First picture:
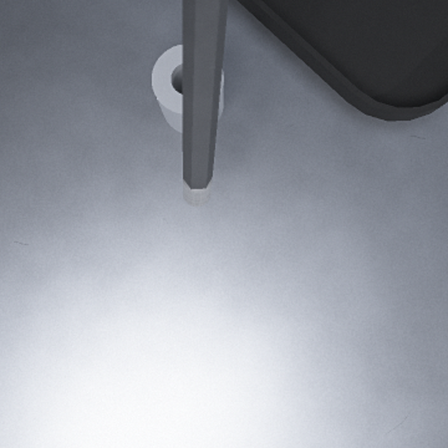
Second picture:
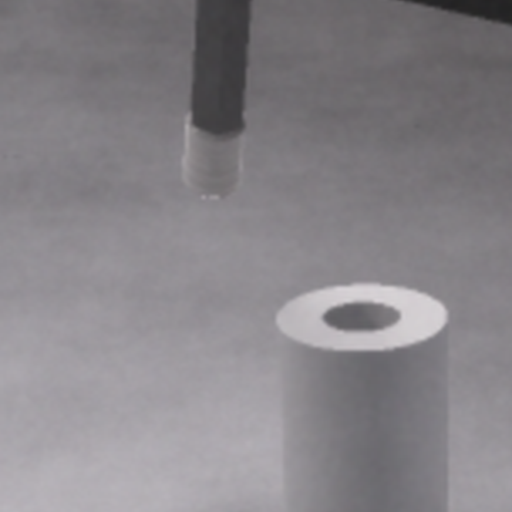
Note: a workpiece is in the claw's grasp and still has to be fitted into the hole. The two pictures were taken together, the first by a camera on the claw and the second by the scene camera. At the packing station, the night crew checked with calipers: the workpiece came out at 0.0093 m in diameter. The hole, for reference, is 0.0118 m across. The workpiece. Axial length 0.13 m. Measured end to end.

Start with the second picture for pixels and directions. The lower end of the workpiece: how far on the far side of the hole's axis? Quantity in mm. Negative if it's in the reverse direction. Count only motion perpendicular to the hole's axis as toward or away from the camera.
35.5
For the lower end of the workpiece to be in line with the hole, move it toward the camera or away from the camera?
Toward
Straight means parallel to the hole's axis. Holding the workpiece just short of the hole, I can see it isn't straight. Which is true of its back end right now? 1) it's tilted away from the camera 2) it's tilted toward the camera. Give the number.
2
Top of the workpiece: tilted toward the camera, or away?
Toward
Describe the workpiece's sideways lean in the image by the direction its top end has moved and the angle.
Right, 6°
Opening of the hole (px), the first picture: (187, 78)
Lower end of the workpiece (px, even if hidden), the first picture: (196, 195)
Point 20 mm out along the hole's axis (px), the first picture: (184, 62)
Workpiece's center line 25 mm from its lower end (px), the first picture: (198, 159)
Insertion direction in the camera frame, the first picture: [0.03, 0.14, 0.99]
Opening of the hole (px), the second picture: (361, 316)
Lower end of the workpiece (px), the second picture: (211, 184)
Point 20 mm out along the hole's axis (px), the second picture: (358, 187)
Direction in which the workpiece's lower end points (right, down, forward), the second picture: [-0.11, 0.66, 0.74]
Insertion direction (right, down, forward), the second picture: [0.02, 0.87, 0.49]
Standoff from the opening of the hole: 9.3 mm
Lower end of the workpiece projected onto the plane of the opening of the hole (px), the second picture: (215, 238)
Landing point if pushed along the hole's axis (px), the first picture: (197, 197)
